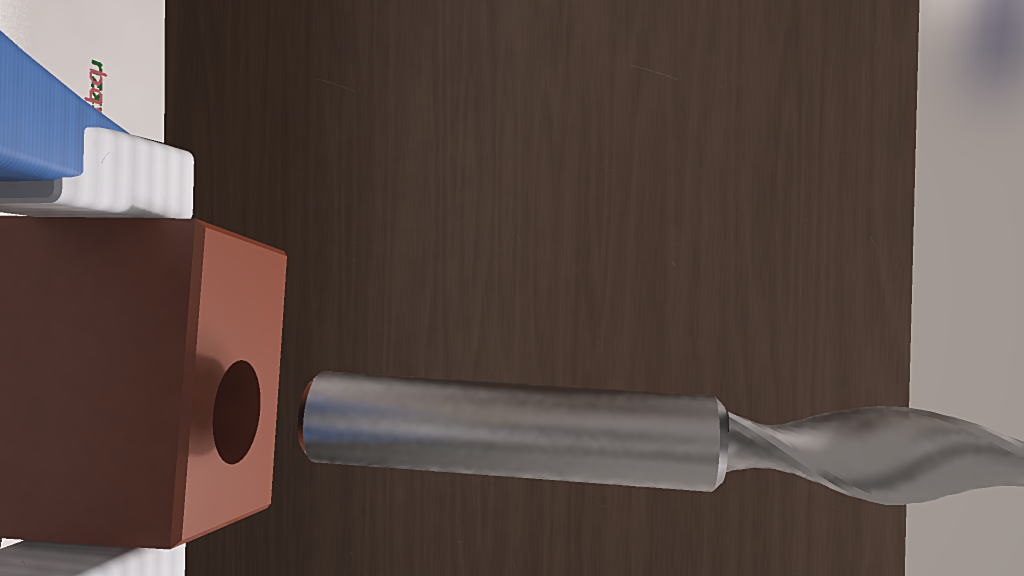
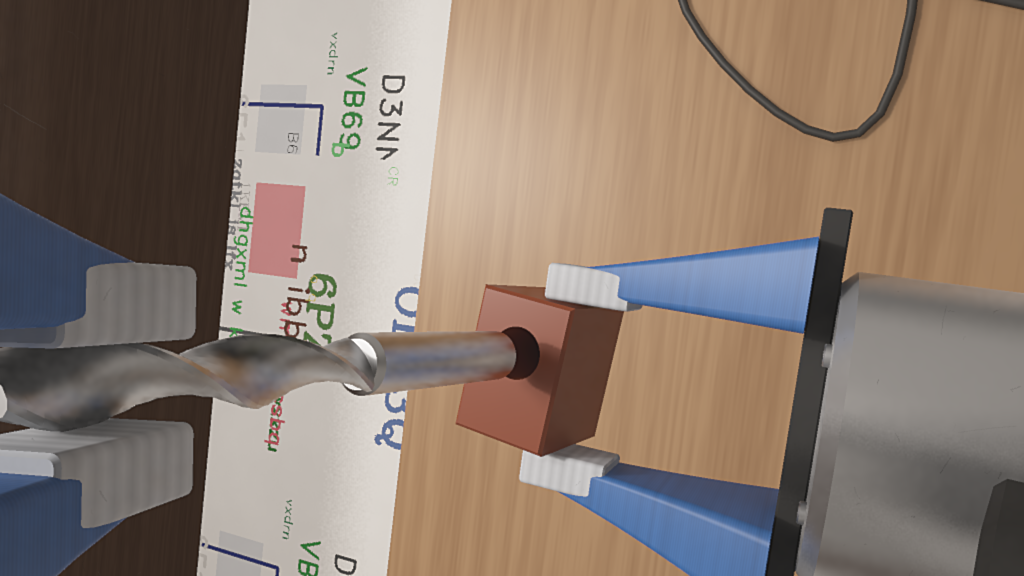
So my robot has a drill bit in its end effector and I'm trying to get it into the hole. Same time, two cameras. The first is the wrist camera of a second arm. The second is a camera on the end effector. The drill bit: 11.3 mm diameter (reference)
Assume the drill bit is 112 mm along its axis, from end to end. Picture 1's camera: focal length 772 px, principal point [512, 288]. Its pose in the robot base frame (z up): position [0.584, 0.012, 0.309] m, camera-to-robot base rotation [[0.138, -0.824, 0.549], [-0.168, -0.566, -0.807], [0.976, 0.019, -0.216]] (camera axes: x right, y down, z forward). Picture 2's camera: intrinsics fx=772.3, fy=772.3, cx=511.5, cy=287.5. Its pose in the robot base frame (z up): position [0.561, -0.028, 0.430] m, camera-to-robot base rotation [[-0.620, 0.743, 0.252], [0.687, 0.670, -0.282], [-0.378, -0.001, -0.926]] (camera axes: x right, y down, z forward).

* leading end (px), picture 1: [311, 415]
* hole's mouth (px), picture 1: [238, 411]
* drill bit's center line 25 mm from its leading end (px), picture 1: [508, 429]
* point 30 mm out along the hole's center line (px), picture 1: [470, 422]
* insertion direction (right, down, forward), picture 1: [-0.99, -0.03, 0.11]
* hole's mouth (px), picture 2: [515, 353]
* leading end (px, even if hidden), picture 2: [496, 355]
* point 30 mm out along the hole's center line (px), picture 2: [449, 360]
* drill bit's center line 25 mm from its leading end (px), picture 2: [437, 359]
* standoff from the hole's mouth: 9.7 mm
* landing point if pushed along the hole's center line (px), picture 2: [516, 352]
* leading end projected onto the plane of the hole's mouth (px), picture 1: [237, 412]
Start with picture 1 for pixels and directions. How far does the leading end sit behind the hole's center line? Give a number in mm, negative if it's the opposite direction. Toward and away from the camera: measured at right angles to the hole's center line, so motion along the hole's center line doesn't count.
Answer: -0.1
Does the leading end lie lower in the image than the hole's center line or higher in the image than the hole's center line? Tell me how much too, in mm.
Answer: lower, 0.1 mm
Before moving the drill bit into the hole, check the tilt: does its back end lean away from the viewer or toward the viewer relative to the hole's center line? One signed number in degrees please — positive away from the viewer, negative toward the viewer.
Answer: 0
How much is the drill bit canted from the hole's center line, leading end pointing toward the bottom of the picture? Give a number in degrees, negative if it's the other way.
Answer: -1
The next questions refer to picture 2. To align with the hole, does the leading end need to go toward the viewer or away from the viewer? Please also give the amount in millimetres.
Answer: away, 0.1 mm
